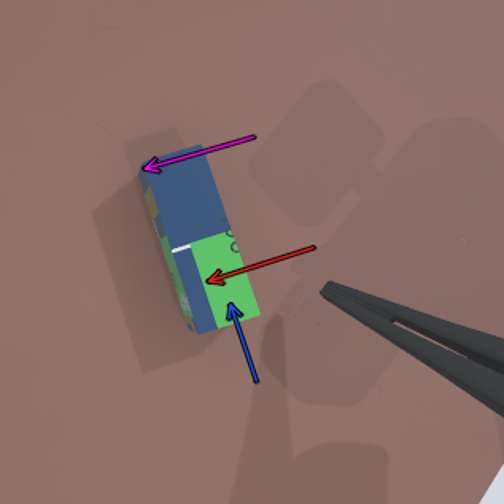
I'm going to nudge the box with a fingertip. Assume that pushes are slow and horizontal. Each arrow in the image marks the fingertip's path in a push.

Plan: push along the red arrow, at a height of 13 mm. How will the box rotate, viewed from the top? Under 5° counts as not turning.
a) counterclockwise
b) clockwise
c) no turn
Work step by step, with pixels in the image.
The push goes from (313, 247) to (209, 281).
In the image, it goes mostly left.
The center of mass is at (195, 240).
The push's line passes below the center of mass.
Pushing left, below the center of mass, turns it clockwise.
Answer: b
